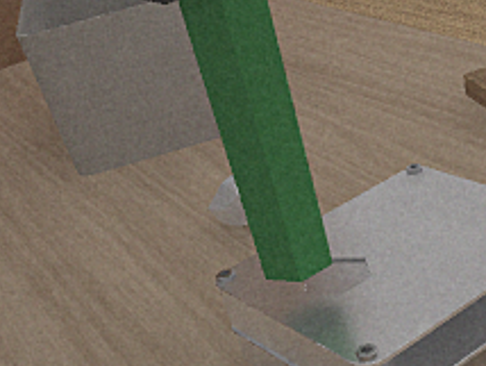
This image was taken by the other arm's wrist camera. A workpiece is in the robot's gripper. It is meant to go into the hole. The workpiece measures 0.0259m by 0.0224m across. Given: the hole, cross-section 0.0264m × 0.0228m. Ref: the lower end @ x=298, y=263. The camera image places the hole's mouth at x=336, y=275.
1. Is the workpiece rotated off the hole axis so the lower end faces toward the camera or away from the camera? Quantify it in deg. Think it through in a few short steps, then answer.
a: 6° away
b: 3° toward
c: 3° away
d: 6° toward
Lower end at x=298, y=263
50 mm back along its center line: x=258, y=120
If it were straight, that would be at x=255, y=118
The difference has a component of 2.8 px toward the camera
At about 1.19 px/mm, that's 2.8 / 1.19 = 2.4 mm
Its top leans asin(2.4 / 50) = 3° that way, so its lower end points away from the camera
Answer: c
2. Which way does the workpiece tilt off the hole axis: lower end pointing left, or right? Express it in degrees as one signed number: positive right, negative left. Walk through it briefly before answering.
Lower end at x=298, y=263
50 mm back along its center line: x=258, y=120
If it were straight, that would be at x=255, y=118
The difference has a component of 1.9 px right
At about 3.39 px/mm, that's 1.9 / 3.39 = 0.6 mm
Its top leans asin(0.6 / 50) = 1° that way, so its lower end points left
Answer: -1
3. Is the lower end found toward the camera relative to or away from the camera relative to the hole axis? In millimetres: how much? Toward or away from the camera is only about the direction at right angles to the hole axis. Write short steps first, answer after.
Lower end at x=298, y=263, hole at x=336, y=275
Gap along the axis ≈ 11.0 mm
Pushed straight in, it lands at x=306, y=291
Its miss has a component of 7.8 px toward the camera
Scale that way ≈ 1.47 px/mm
Offset = 7.8 / 1.47 = 5.3 mm
Answer: 5.3 mm toward
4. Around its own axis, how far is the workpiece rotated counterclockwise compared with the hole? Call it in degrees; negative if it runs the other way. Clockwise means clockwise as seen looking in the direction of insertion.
-3
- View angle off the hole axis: 60°
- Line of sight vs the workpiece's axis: 59°
